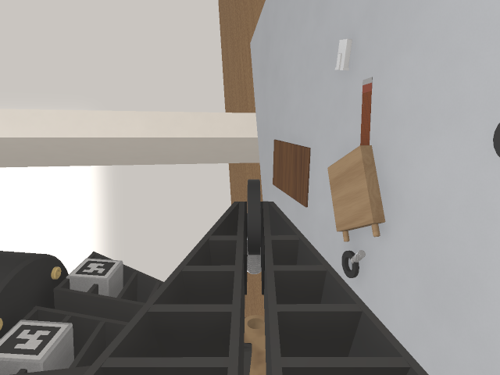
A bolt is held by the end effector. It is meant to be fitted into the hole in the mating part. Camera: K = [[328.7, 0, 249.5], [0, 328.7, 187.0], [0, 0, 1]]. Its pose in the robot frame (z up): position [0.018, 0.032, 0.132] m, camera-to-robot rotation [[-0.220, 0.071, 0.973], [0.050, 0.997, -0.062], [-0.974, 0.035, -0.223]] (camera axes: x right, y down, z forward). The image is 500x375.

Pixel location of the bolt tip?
(254, 267)
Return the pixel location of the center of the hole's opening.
(255, 323)
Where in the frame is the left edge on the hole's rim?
(247, 323)
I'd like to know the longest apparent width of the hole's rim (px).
17
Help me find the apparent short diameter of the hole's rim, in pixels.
11
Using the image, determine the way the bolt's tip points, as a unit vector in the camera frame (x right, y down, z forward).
[0.01, 0.81, 0.58]
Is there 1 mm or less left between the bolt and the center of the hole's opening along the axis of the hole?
No
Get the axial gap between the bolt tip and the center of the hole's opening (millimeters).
25
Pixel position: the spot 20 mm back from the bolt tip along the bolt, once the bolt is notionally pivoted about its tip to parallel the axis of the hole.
(253, 211)
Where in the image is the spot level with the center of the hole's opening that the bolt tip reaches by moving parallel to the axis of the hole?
(255, 331)
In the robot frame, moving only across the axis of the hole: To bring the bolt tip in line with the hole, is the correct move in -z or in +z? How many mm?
1 mm -z
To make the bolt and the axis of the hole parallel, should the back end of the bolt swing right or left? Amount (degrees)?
0°
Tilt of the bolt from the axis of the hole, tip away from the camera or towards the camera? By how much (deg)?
22° away
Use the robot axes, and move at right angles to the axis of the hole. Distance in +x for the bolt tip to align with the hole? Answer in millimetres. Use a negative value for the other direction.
4
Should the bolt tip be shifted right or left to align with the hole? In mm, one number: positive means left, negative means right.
0
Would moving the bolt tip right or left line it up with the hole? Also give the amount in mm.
0 mm
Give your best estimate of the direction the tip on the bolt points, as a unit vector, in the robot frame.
[0.62, 0.77, -0.11]
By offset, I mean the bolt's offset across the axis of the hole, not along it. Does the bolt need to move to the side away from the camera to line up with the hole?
Yes
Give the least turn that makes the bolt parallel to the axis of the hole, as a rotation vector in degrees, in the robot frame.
[5, -1, 22]
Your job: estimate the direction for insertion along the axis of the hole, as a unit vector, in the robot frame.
[0.29, 0.96, -0.04]
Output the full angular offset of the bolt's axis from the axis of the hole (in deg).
22
